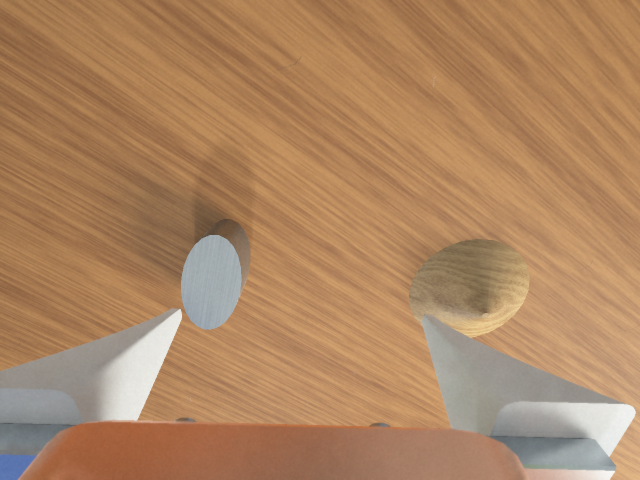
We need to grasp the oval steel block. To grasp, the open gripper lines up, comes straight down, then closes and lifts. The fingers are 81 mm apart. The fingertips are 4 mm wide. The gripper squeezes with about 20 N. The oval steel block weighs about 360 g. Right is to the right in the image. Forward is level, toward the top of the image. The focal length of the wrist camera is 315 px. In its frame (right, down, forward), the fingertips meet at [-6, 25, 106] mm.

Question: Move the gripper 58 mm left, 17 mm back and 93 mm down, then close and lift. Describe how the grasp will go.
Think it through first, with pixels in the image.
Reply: Open fingertips: [156, 242] and [284, 244]
Their height above the table: 5 mm
Way in: clear.
The fingers overlap it by 20 mm from their tips.
Width at the pads: 33 mm
Once gripped, the pads press on it about 10° from head-on.
Weight: about 360 g
Center of mass: [217, 274], 19 mm horizontally from the middle of where it's gripped
The pads can hold that.
Answer: It's held firmly, and lifts cleanly.
